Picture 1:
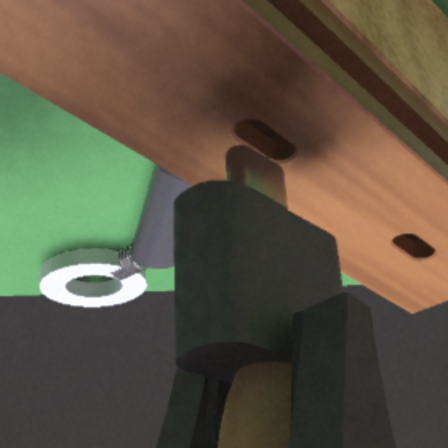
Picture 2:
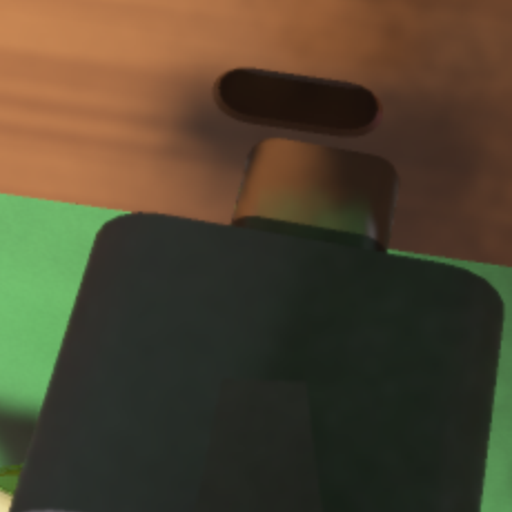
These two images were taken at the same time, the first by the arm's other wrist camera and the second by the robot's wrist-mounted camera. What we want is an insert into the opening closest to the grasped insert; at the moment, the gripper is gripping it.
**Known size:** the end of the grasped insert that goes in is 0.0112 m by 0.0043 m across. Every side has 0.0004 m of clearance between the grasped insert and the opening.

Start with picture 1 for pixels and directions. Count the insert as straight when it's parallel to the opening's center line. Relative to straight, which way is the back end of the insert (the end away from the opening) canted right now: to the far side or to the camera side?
Far side
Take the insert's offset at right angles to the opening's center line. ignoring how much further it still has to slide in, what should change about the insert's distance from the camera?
make it farther
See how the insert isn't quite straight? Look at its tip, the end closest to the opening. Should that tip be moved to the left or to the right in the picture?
Right
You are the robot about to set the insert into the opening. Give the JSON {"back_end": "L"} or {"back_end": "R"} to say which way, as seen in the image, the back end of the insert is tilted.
{"back_end": "R"}
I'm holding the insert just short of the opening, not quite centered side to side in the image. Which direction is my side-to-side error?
Leftward.
